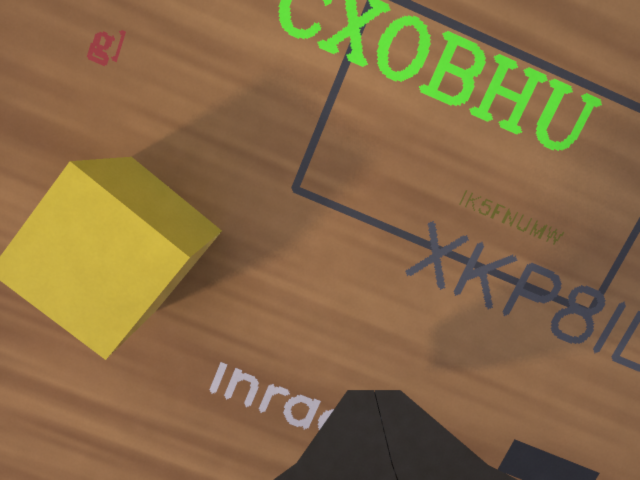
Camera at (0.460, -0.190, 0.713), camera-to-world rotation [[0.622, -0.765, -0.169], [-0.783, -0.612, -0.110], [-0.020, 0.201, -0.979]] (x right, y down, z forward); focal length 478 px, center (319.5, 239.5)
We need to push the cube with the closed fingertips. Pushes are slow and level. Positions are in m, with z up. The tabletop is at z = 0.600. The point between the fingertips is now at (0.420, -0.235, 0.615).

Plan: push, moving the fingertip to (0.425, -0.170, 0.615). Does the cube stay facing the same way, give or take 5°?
No.
